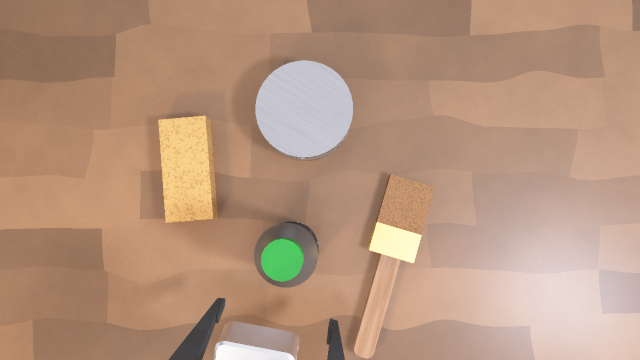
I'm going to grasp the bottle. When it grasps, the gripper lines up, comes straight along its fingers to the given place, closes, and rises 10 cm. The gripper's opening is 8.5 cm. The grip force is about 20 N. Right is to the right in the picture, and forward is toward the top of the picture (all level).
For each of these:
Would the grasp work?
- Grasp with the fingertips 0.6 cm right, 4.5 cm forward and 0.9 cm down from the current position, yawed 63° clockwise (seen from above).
Yes
